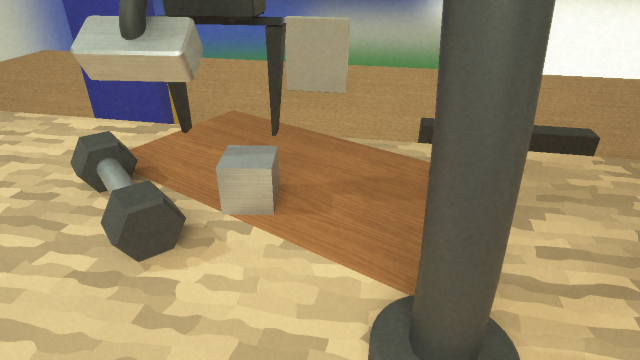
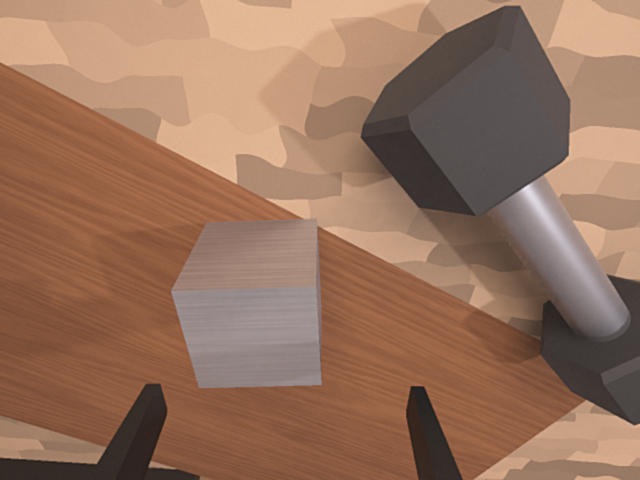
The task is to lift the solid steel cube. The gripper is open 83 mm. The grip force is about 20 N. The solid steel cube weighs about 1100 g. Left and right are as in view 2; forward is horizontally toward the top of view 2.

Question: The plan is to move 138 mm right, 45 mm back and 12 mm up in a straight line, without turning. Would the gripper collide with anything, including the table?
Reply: No.
